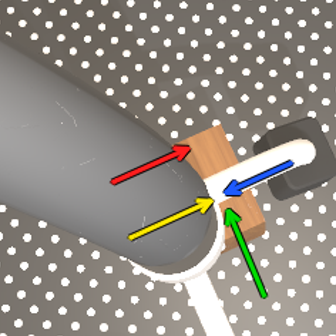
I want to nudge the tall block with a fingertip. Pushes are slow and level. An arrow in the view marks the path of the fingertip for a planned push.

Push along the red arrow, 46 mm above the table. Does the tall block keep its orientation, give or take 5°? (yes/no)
no
